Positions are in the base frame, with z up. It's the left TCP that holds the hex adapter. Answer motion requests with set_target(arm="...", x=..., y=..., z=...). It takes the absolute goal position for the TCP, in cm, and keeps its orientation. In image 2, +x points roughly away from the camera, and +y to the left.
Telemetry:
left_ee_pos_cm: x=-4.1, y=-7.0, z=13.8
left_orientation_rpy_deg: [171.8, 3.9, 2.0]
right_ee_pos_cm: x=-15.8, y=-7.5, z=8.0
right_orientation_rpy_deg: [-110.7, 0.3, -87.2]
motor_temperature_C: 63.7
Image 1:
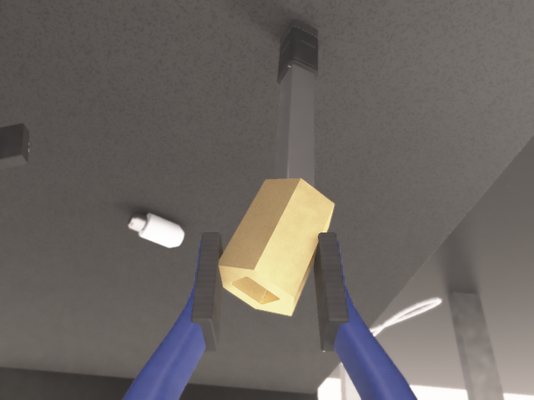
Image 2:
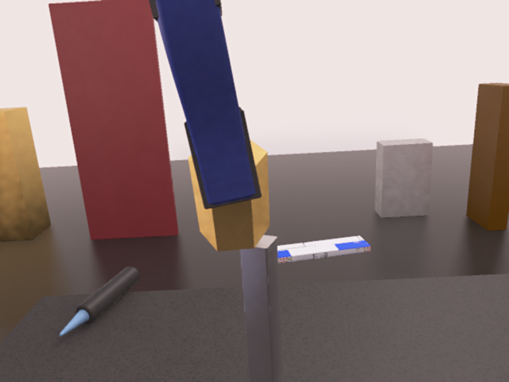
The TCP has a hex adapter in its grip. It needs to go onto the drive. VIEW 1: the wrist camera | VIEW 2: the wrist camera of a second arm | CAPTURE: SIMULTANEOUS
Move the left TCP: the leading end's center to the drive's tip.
set_target(arm="left", x=-4.2, y=-8.0, z=13.3)
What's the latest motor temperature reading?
63.7 C
